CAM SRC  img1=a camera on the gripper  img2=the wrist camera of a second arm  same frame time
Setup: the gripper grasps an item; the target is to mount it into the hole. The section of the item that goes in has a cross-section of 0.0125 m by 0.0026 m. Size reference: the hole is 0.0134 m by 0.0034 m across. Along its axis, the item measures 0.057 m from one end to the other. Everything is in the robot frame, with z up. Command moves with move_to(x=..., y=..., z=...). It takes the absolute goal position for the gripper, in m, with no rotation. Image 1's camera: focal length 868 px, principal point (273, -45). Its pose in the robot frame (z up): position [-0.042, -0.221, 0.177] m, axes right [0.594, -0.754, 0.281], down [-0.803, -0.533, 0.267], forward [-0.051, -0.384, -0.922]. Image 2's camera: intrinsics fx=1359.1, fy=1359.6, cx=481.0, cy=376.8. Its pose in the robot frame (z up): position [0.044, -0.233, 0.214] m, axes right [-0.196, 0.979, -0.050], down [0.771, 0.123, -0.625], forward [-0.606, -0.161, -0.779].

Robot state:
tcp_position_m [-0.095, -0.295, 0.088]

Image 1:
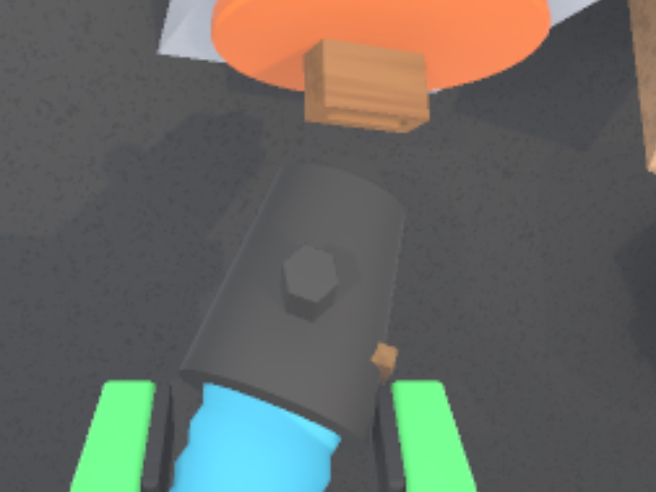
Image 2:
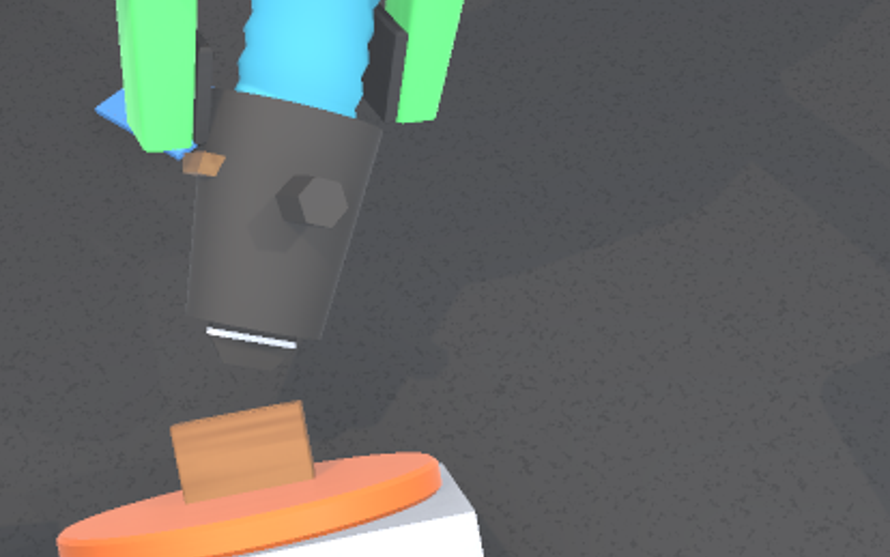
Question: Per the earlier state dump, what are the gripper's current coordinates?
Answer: [-0.095, -0.295, 0.088]
